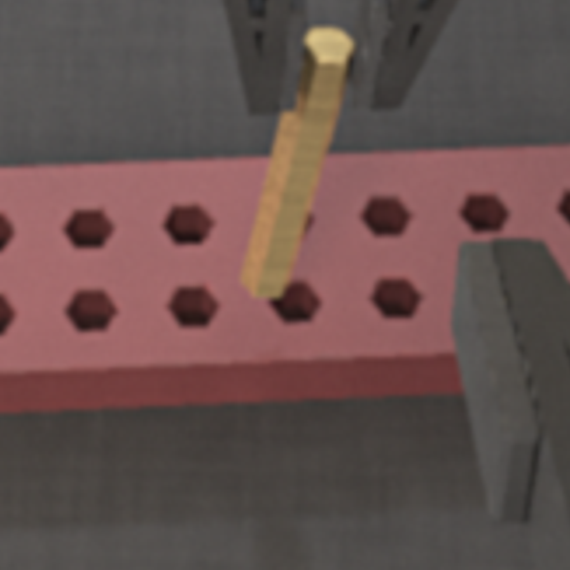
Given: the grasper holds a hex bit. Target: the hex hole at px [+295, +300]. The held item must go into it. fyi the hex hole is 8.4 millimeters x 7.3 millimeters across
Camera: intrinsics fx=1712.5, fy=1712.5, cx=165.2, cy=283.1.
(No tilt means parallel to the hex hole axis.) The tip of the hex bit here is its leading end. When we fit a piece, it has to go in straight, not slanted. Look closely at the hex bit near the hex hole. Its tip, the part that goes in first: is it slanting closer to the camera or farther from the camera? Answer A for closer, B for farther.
A
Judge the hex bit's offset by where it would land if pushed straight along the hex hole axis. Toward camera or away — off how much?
2.2 mm toward the camera.
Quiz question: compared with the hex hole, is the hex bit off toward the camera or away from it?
Toward it
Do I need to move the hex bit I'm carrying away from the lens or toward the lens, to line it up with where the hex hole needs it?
I need to move it away from the lens.
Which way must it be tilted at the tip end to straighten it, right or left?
right
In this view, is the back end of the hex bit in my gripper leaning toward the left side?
No
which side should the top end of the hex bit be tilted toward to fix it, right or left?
left
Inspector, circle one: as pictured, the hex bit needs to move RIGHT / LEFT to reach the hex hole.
Right
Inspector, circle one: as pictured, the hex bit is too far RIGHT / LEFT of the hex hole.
Left
